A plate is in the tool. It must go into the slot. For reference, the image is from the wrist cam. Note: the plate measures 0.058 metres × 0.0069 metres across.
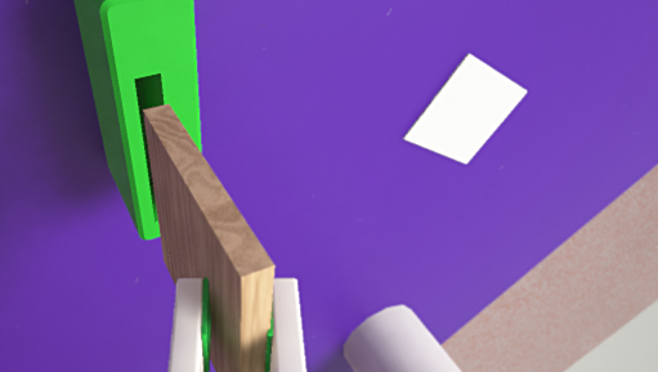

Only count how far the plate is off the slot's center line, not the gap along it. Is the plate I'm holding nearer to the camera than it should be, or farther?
It's nearer than it should be.
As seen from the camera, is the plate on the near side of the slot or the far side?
near
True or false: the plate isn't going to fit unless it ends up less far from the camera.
False
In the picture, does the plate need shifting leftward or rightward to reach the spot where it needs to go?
It needs shifting rightward.
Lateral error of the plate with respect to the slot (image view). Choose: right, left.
Left
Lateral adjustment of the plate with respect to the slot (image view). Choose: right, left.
Right
